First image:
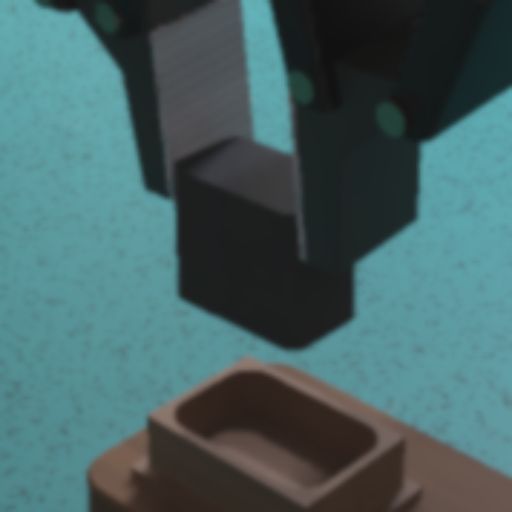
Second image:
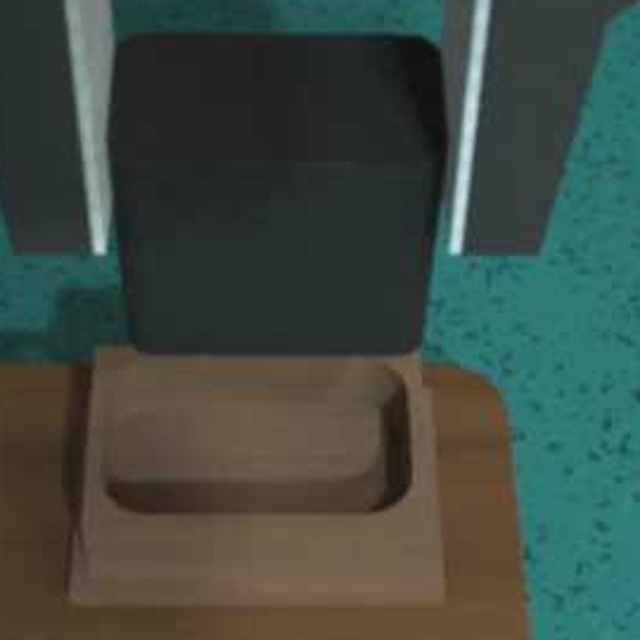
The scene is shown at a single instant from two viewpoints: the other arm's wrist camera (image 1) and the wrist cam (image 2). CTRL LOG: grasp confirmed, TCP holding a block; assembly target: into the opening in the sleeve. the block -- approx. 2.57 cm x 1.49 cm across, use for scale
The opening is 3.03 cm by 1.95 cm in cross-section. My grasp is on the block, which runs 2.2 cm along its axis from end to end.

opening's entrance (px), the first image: (274, 425)
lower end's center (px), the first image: (265, 304)
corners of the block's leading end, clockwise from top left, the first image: (170, 294), (239, 258), (362, 315), (294, 356)
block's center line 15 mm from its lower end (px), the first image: (264, 214)
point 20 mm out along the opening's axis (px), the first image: (274, 310)
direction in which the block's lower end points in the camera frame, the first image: [0.00, 0.95, 0.31]
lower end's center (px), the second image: (275, 291)
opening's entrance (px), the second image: (256, 432)
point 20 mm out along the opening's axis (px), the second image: (254, 293)
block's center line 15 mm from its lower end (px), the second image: (276, 161)
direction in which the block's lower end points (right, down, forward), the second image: [-0.01, 0.54, 0.84]
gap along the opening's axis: 0.0202 m
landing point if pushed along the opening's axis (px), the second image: (275, 432)
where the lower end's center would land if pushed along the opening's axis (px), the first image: (266, 420)

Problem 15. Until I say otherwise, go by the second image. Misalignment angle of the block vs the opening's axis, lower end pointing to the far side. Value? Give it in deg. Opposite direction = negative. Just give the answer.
0

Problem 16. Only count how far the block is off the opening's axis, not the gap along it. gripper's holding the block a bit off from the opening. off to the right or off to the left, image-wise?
to the right

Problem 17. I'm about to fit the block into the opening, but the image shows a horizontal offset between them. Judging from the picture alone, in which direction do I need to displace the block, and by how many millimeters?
Left, 1.9 mm.

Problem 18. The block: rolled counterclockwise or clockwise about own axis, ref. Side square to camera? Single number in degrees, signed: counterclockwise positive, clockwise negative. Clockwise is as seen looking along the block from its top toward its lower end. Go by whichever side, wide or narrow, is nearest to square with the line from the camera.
0
